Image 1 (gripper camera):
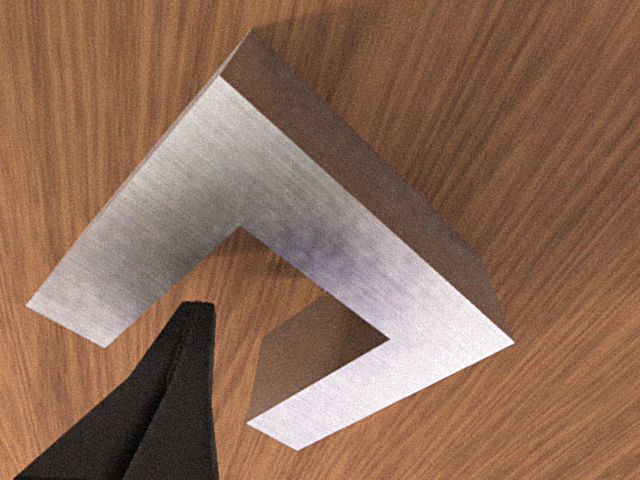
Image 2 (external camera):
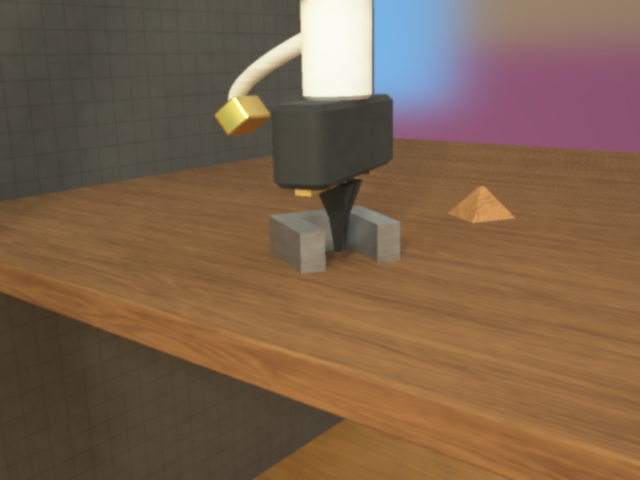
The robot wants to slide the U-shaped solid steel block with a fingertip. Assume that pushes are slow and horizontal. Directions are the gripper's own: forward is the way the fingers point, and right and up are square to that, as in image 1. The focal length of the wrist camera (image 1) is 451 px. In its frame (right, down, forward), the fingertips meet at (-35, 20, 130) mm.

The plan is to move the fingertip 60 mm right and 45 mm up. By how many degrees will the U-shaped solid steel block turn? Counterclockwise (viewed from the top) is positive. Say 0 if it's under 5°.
0

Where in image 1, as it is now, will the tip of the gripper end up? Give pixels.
(438, 182)

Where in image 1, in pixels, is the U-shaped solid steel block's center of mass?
(295, 265)

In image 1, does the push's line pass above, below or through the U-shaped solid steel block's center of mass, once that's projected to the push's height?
Through it
